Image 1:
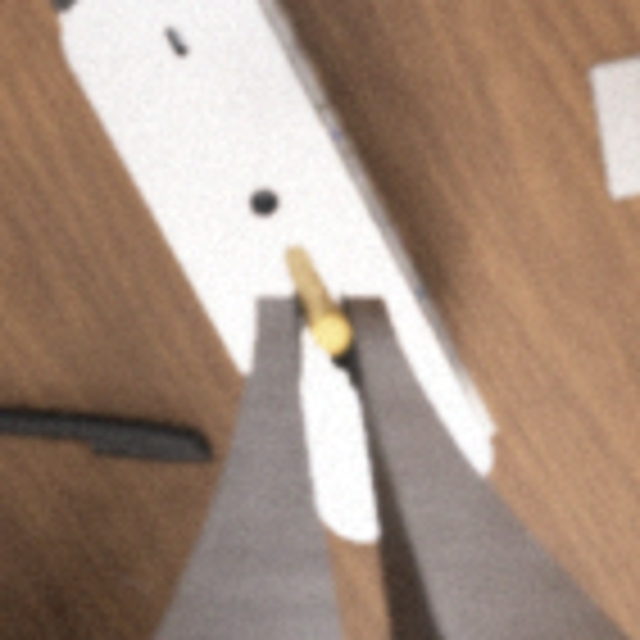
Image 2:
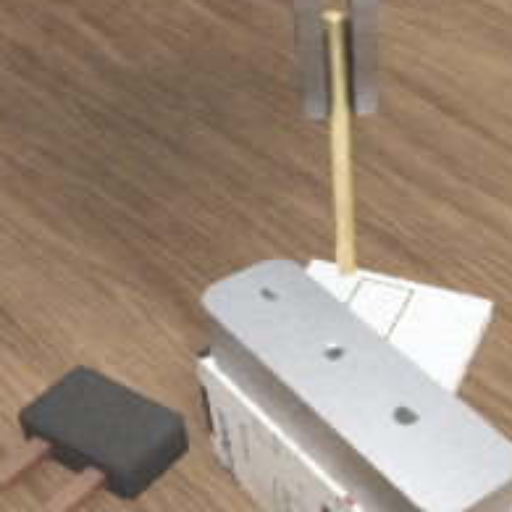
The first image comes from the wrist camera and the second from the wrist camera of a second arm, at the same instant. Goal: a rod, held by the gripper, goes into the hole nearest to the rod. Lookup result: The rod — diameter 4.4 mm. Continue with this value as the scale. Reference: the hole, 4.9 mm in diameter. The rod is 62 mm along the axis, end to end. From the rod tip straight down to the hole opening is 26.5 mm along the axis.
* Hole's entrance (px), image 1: [264, 203]
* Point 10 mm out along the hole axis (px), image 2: [332, 322]

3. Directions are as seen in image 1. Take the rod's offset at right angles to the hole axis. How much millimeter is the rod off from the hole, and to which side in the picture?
4.2 mm to the right

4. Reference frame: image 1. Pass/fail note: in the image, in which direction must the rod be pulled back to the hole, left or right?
Left
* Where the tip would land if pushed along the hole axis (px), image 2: [351, 353]
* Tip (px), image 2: [346, 273]
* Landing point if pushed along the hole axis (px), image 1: [289, 212]
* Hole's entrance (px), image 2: [334, 351]
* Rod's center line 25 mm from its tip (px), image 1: [307, 282]

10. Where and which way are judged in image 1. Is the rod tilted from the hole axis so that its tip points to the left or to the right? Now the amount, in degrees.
Left, 1 deg
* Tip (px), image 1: [296, 256]

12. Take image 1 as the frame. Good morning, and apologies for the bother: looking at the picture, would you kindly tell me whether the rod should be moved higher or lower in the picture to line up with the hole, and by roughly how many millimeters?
Higher, by 1.6 mm

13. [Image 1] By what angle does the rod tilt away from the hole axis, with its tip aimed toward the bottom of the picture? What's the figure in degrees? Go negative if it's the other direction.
8

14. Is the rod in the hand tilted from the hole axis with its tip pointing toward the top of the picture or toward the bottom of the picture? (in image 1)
Down
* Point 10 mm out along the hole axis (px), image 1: [265, 218]

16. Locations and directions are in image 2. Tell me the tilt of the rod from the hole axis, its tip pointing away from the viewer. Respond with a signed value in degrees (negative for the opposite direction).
-8

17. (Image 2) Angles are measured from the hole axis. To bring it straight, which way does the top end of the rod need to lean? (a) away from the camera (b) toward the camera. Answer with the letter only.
b
